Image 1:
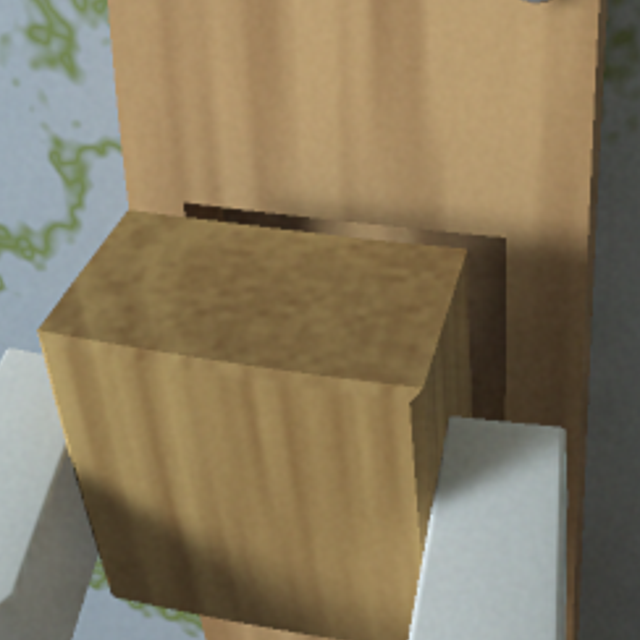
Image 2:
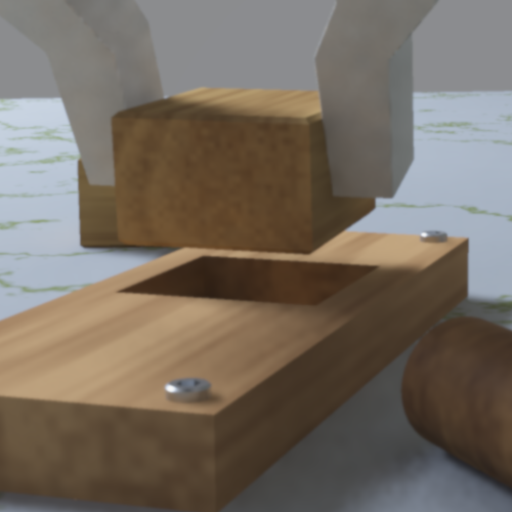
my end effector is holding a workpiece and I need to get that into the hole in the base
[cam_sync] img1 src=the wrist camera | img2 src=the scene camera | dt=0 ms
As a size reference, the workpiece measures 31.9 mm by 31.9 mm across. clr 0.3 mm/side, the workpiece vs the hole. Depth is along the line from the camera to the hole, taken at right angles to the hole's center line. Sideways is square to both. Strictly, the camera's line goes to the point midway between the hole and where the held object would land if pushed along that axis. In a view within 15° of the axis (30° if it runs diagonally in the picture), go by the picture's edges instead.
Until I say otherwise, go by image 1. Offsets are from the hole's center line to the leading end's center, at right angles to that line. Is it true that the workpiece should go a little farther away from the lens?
Yes
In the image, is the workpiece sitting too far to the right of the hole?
No
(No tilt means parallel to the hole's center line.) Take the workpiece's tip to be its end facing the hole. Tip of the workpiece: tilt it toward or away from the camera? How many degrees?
Away, 3°
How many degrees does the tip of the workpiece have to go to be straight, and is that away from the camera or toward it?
3°, away from the camera
